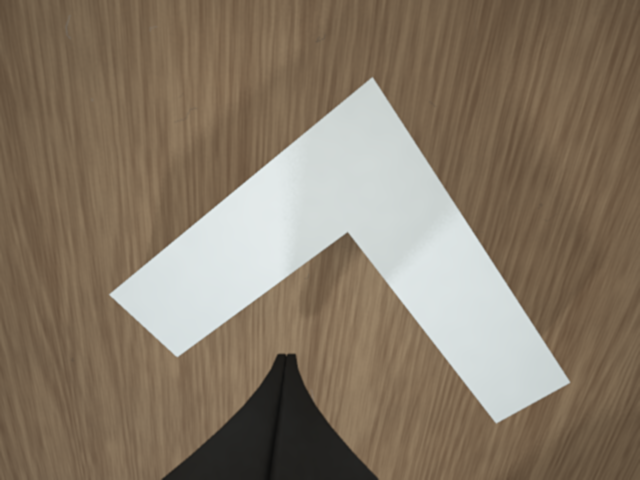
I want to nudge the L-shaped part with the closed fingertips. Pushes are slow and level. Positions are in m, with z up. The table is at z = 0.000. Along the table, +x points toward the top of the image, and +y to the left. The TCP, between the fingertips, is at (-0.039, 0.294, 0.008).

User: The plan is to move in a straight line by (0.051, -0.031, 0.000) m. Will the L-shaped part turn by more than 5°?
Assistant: No
